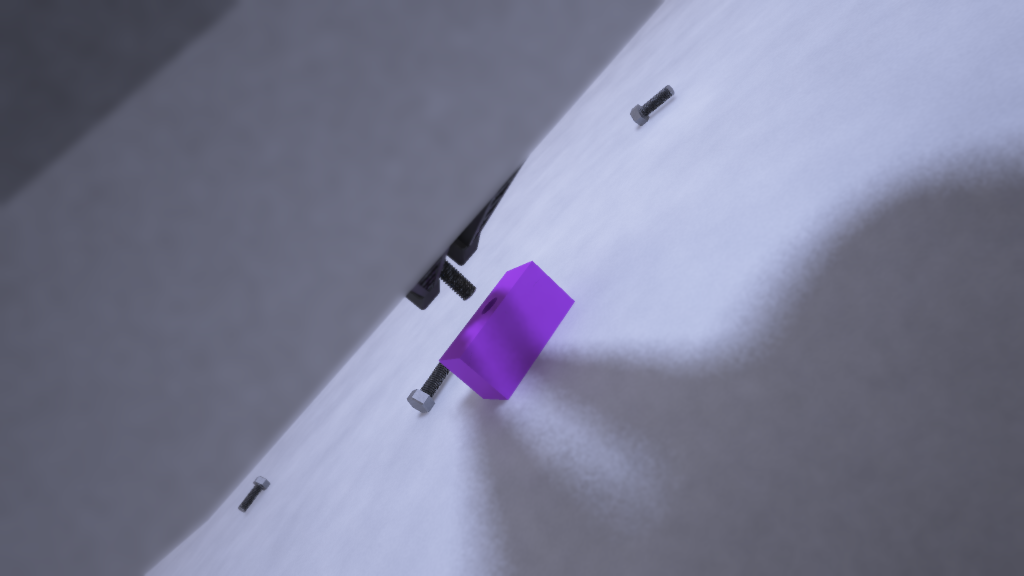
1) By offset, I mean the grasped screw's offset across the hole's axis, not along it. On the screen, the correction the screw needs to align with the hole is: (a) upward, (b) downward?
(a) upward
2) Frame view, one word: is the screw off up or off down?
down
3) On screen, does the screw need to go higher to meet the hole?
Yes
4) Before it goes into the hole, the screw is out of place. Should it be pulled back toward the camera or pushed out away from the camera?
Pushed out
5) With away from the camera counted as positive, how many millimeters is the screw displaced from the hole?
-2.3 mm
